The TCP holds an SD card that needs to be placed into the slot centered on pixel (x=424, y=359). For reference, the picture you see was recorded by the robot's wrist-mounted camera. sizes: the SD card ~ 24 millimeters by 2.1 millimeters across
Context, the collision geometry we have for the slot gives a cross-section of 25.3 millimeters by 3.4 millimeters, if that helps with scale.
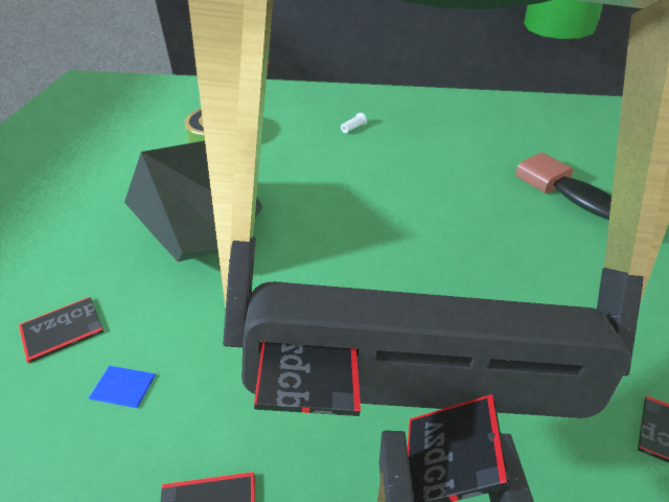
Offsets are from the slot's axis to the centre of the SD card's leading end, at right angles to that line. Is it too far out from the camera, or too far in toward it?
Too far out from the camera, 19 mm.
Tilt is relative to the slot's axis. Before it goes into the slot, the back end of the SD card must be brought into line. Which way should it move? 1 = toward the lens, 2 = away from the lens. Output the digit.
2
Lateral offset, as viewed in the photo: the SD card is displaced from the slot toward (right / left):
Right
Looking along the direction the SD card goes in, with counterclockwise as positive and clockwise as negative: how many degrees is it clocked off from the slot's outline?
34°
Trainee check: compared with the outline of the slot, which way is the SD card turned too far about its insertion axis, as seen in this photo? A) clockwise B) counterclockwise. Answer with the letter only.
B
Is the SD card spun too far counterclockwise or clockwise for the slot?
Counterclockwise
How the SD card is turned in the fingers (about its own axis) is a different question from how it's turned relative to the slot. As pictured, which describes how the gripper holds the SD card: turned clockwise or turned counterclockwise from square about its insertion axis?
It's held turned counterclockwise from square.
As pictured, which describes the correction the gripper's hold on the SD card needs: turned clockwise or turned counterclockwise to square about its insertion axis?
It needs to be turned clockwise.
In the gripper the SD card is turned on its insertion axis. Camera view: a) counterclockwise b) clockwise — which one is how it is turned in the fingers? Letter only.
a
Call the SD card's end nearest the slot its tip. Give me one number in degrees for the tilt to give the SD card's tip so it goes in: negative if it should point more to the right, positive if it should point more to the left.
+7°
